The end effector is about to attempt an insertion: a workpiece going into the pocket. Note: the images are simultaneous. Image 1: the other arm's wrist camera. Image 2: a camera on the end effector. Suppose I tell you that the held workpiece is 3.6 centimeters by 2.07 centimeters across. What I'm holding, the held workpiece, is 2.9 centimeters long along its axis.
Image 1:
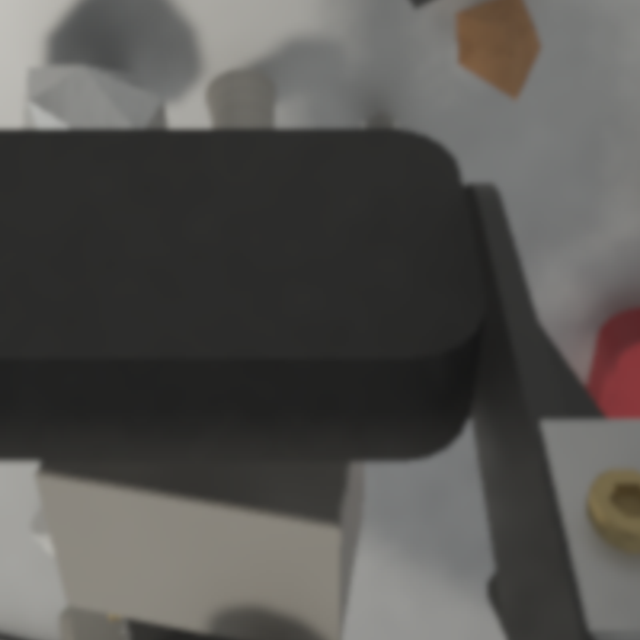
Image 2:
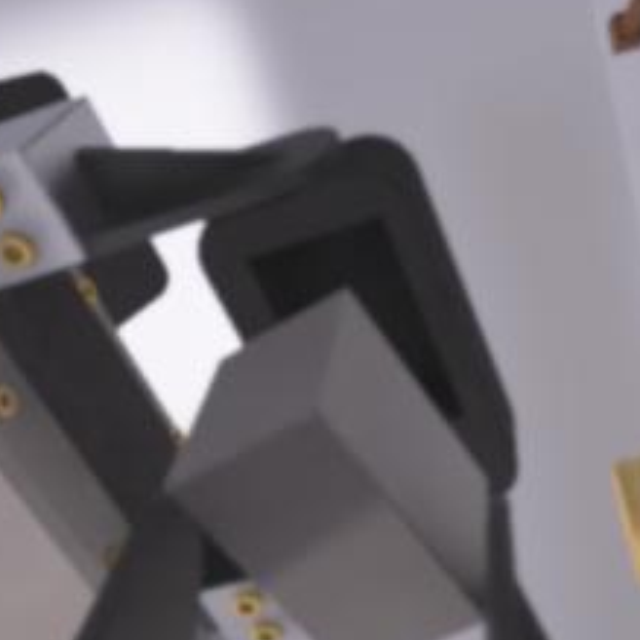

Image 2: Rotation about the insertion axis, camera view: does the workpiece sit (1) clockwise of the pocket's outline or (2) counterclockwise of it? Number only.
2

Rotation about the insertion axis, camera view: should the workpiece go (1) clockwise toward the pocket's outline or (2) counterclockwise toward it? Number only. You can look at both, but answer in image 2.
1

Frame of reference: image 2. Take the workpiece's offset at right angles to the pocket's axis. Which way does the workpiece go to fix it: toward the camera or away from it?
Toward the camera, 2 mm.

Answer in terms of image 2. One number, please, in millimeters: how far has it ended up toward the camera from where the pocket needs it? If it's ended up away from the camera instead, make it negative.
-2 mm

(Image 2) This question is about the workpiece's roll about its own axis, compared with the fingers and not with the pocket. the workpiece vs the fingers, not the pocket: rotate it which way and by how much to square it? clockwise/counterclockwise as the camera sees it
clockwise, 32°

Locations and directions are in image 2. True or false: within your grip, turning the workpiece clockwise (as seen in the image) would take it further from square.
False

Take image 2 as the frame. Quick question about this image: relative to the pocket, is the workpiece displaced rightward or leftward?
It's displaced rightward.

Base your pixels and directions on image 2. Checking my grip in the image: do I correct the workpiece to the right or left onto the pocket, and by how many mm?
Left, 2 mm

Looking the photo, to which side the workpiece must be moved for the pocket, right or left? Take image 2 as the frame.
Left
